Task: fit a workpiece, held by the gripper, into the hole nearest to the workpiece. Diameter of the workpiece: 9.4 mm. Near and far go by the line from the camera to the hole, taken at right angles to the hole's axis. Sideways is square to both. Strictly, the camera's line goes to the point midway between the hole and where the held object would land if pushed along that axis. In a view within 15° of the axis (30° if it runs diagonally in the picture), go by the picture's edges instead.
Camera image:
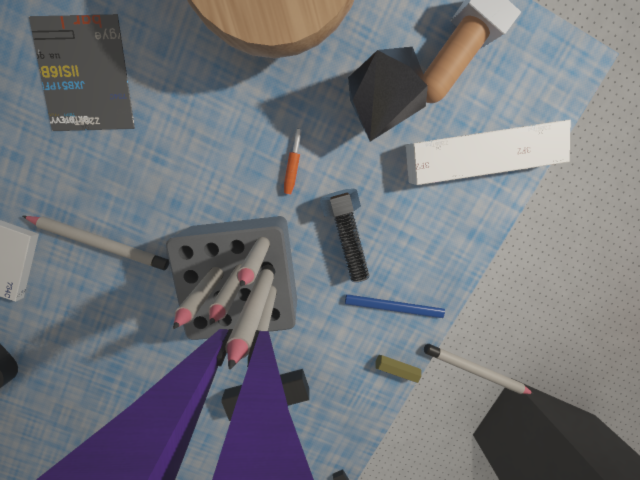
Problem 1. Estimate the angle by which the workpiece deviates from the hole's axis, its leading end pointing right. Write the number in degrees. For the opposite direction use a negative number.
0.8

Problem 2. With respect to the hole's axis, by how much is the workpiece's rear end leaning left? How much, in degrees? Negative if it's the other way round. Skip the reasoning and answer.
0.8

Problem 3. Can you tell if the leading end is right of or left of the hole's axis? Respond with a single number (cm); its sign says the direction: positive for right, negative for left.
0.2

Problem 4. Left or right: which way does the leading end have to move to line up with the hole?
left

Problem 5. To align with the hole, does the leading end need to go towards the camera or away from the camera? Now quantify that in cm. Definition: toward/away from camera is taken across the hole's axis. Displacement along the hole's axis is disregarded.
0.3 cm away

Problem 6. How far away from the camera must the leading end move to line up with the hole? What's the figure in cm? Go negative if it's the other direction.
0.3

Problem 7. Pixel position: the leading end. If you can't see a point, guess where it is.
[268, 271]

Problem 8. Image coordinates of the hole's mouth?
[266, 268]

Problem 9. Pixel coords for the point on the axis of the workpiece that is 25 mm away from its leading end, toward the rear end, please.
[263, 283]

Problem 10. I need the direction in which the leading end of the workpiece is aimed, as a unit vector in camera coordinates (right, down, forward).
[-0.02, -0.22, 0.98]

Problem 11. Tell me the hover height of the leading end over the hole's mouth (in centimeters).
1.1

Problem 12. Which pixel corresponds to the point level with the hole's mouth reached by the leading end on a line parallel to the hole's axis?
[270, 265]
